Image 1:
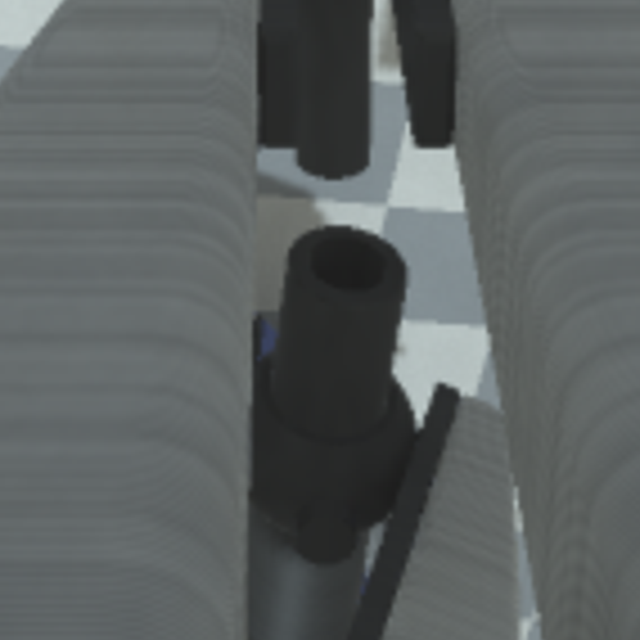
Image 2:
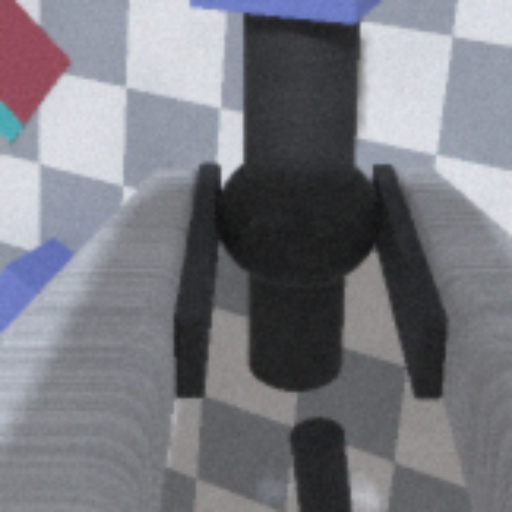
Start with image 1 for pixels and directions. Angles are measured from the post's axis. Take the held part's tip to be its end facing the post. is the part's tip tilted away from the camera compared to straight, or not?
no
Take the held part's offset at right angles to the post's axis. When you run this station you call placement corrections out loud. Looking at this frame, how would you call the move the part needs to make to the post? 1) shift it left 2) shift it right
1
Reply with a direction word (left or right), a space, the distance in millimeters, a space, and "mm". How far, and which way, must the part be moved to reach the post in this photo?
left 1 mm
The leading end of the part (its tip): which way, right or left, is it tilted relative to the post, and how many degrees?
Right, 6.7°
